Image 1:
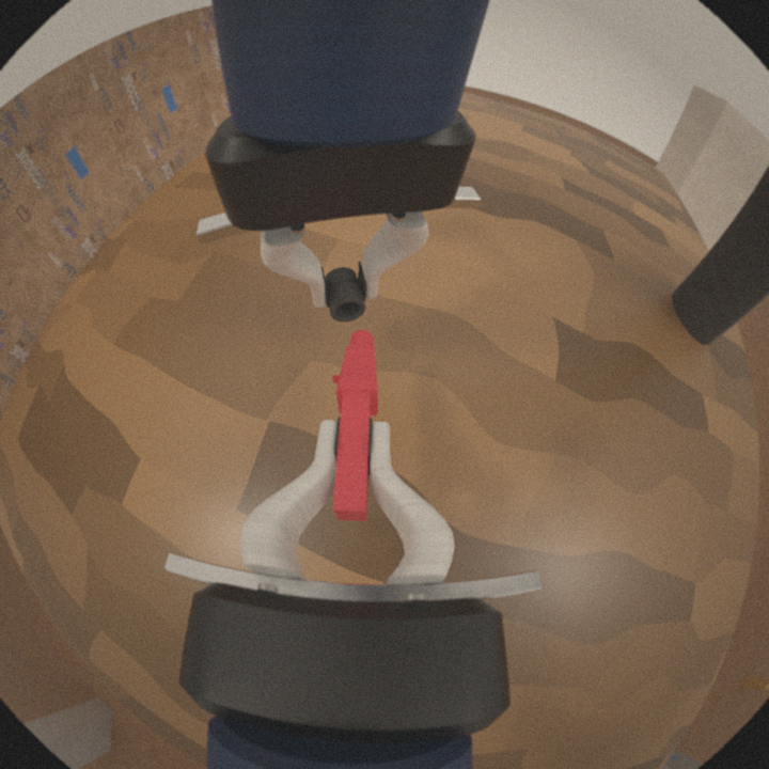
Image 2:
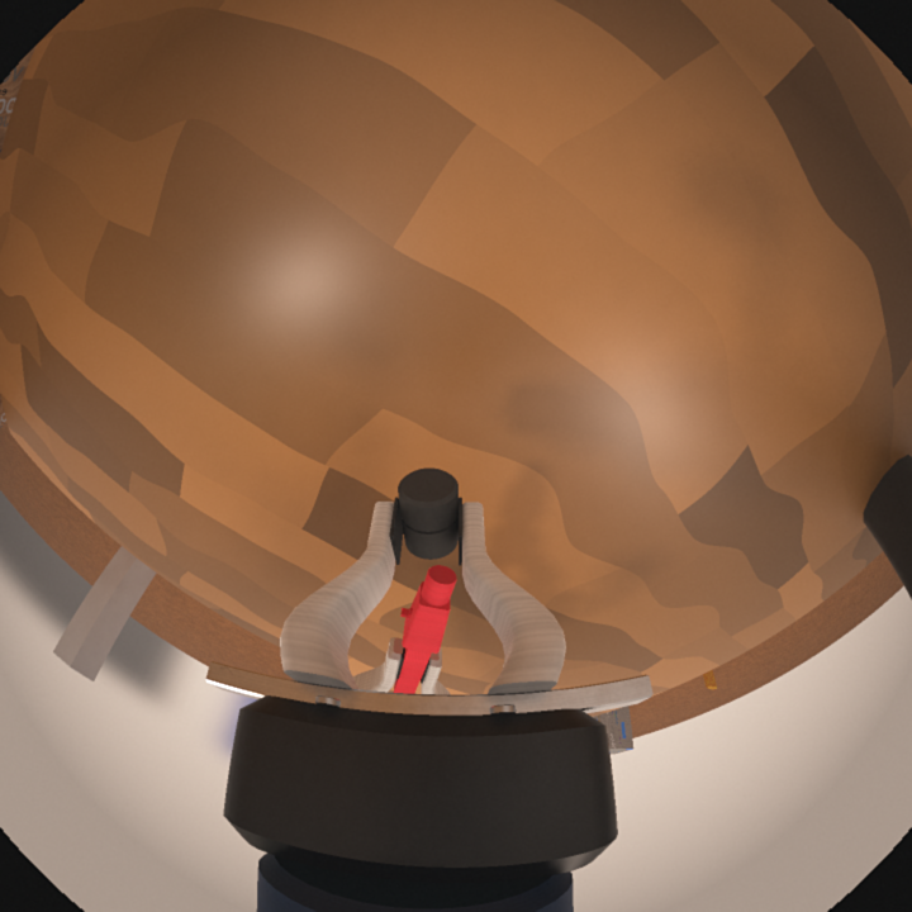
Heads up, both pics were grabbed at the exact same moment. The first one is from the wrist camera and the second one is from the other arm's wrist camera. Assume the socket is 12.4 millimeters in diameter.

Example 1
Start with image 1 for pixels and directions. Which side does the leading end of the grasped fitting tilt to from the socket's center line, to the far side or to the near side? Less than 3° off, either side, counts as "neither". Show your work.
If it were straight, the grasped fitting would be seen about 58° from end-on
It's seen about 44° from end-on
Its rear end leans 58 - 44 = 14° to the near side, so its leading end points to the far side
Answer: far side

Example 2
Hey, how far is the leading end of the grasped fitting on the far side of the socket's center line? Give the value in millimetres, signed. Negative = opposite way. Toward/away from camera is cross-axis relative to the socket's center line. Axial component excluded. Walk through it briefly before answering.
Image 1: leading end at x=362, y=338, socket at x=348, y=311
Image 2: leading end at x=442, y=574, socket at x=431, y=539
Let g be the gap along the axis, d the offset away from image 1's camera, and s the offset to the right in image 1
s ≈ 3.4 mm
In image 1 it looks 13.5 mm out along the axis: 0.79 g + 0.61 d - 0.01 s = 13.5
In image 2 it looks 13.1 mm out along the axis: 0.67 g - 0.72 d + 0.17 s = 13.1
Solving: g = 17.8 mm, d = -0.8 mm
Answer: -0.8

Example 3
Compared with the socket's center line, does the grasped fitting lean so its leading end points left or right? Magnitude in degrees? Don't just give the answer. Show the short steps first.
Leading end at x=362, y=338
50 mm back along its center line: x=355, y=435
If it were straight, that would be at x=390, y=443
The difference has a component of 30.8 px left
At about 2.65 px/mm, that's 30.8 / 2.65 = 11.6 mm
Its rear end leans asin(11.6 / 50) = 13° that way, so its leading end points right
Answer: right, 13°

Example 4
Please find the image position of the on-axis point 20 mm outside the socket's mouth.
x=356, y=345

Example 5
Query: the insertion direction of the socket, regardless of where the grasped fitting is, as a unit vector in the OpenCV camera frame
[-0.25, -0.89, 0.39]

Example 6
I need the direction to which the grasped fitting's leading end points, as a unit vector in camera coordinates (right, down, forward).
[0.01, -0.79, 0.61]

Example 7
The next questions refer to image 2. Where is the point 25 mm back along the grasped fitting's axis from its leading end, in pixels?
x=427, y=618

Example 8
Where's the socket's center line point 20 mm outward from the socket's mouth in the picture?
x=434, y=575

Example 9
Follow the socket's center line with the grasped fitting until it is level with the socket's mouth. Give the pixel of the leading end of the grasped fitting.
x=441, y=542

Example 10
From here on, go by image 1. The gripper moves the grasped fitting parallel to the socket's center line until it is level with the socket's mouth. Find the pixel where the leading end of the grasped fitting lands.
x=354, y=308

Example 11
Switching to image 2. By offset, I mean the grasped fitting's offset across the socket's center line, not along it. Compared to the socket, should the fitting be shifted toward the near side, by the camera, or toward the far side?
Toward the far side, 1.5 mm.
